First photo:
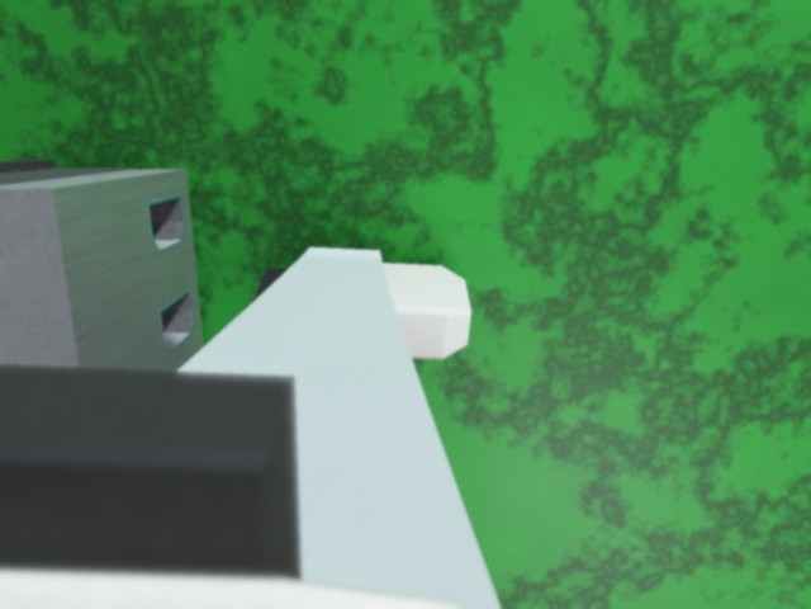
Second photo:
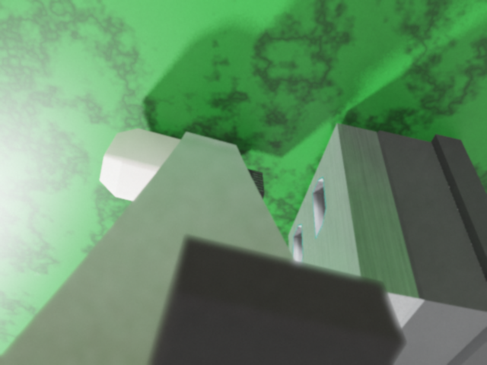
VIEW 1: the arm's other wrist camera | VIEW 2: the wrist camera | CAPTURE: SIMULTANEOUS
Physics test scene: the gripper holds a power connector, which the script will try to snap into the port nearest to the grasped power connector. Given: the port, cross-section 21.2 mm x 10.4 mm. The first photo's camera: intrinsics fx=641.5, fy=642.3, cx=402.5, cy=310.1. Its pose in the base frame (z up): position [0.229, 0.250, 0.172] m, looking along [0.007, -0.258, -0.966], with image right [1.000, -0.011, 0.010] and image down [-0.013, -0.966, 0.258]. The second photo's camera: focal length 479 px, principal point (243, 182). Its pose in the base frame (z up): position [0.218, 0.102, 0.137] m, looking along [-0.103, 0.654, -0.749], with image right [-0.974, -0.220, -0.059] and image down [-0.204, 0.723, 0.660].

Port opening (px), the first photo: (178, 321)
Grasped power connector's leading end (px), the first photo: (260, 302)
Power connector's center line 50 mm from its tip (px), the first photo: (460, 311)
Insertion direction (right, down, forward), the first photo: [-1.00, 0.01, -0.01]
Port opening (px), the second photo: (319, 203)
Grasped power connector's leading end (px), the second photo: (259, 194)
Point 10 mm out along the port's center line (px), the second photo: (290, 197)
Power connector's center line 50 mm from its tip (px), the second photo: (112, 156)
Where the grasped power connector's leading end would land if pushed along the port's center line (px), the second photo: (315, 206)
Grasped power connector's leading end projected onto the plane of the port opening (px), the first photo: (180, 303)

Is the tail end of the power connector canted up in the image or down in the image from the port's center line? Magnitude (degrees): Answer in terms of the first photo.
Down, 3.3°

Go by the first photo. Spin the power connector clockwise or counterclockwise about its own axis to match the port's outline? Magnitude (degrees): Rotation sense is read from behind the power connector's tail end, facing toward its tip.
Clockwise, 13.4°

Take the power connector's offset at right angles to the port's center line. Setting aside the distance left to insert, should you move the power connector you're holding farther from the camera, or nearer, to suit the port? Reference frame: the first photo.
Nearer

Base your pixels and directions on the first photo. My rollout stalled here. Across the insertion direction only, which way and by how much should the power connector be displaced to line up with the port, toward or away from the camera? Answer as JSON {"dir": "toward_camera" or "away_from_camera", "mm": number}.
{"dir": "toward_camera", "mm": 1.5}

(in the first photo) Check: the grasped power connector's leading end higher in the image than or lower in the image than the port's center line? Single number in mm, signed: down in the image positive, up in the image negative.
-4.3
